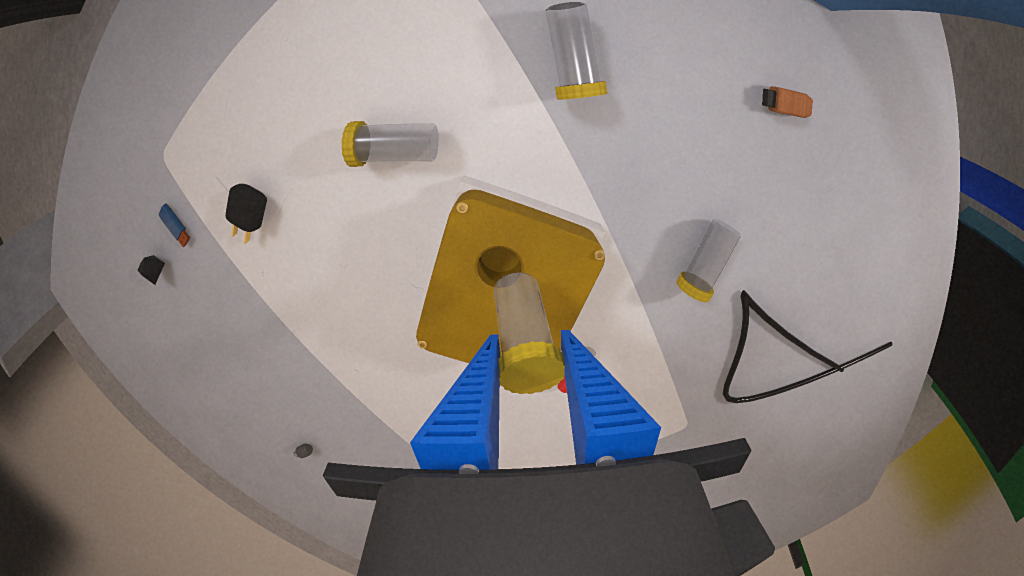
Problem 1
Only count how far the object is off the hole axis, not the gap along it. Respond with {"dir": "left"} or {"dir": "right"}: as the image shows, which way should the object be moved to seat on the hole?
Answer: {"dir": "left"}
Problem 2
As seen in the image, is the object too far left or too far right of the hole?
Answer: Too far right
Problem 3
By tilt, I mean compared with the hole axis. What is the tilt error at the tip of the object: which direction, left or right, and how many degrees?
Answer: Left, 8°
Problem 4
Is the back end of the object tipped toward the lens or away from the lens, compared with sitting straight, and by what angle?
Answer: Away from the lens, 16°
